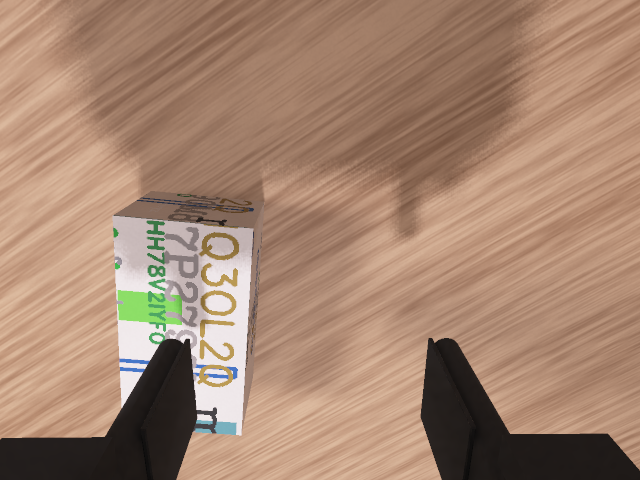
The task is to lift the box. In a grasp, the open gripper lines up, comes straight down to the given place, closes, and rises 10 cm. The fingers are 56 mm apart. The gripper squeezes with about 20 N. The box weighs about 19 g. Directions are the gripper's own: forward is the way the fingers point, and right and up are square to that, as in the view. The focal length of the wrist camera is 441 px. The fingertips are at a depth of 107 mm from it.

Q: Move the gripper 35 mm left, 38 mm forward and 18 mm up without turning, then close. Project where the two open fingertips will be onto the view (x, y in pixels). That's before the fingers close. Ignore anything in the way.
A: [106, 255] and [287, 256]

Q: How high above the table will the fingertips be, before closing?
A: 14 mm

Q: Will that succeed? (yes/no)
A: yes
